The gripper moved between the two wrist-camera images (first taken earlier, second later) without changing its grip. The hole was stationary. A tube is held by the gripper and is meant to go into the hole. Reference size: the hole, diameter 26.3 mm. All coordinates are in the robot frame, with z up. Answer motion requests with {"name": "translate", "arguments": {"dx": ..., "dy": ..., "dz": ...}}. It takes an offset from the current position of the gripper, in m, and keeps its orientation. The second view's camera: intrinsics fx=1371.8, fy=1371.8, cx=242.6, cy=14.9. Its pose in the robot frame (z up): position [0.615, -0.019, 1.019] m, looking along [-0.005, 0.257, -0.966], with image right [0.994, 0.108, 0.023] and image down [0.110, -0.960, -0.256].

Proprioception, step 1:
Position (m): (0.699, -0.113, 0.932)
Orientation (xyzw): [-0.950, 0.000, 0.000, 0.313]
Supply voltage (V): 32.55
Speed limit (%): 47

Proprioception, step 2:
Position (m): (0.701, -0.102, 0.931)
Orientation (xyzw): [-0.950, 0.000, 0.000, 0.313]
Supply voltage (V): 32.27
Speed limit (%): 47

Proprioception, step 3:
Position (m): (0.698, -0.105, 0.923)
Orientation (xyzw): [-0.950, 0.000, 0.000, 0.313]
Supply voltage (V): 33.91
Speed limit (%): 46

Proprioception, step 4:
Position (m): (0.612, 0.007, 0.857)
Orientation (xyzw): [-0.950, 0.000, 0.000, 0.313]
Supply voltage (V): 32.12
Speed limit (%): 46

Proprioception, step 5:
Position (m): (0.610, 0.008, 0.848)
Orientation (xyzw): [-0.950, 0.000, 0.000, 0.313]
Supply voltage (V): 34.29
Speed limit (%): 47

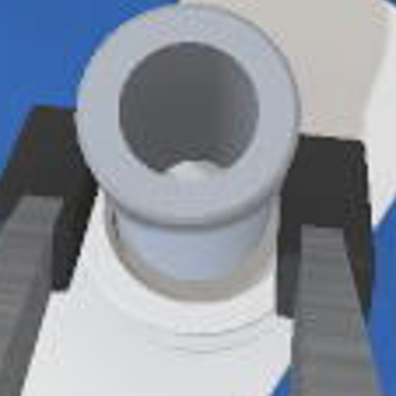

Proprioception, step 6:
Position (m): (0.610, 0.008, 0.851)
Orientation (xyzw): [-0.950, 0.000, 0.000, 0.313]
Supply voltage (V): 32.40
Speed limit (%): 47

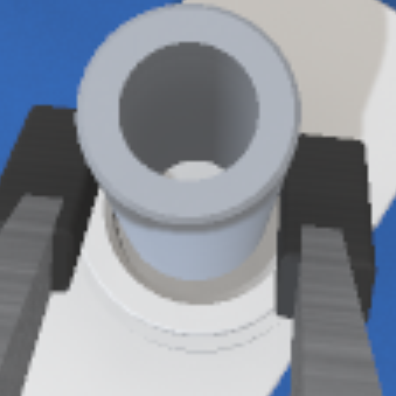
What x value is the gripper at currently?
0.610 m
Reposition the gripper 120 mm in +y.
{"name": "translate", "arguments": {"dx": 0.000, "dy": 0.120, "dz": 0.000}}
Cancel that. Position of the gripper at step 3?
(0.698, -0.105, 0.923)
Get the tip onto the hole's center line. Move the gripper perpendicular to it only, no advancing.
{"name": "translate", "arguments": {"dx": 0.001, "dy": 0.000, "dz": 0.000}}
